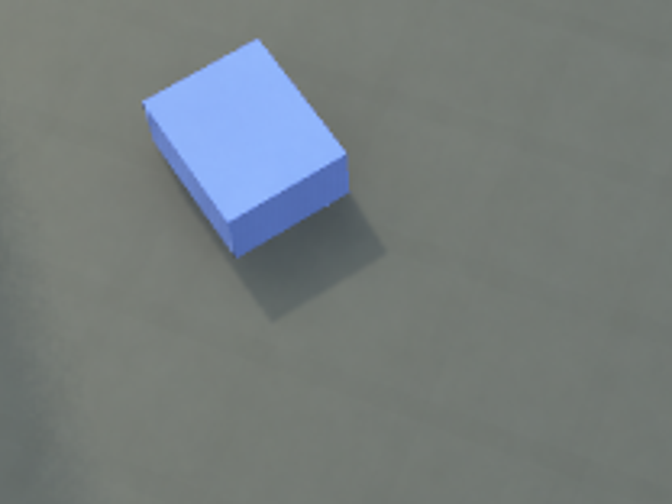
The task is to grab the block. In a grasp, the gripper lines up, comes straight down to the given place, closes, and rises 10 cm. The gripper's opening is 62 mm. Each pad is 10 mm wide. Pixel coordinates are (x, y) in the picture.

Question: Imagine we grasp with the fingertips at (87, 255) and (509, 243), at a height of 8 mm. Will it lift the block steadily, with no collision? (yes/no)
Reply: no
